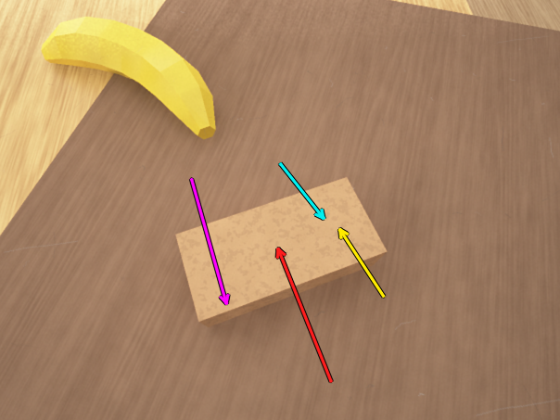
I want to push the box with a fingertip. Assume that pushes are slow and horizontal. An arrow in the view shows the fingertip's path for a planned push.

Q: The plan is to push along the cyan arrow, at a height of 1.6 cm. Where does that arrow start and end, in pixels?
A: From (280, 163) to (323, 218)

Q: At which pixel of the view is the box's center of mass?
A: (279, 250)

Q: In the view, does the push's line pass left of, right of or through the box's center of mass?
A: Right of it

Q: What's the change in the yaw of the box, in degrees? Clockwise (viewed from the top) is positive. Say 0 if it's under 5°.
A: 27
